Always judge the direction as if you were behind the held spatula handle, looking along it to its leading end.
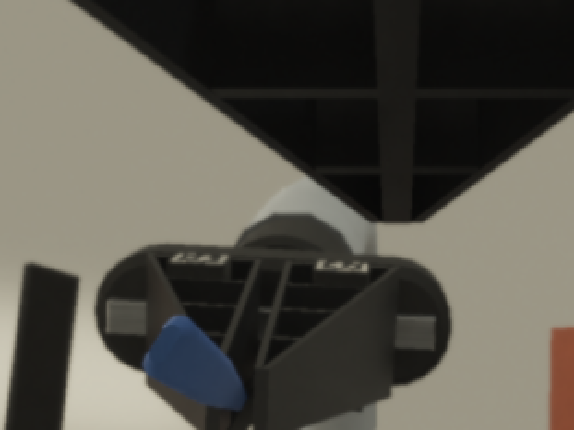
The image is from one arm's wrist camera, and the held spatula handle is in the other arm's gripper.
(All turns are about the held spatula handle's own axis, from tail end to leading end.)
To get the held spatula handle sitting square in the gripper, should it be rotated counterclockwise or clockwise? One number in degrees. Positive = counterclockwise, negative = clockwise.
-28
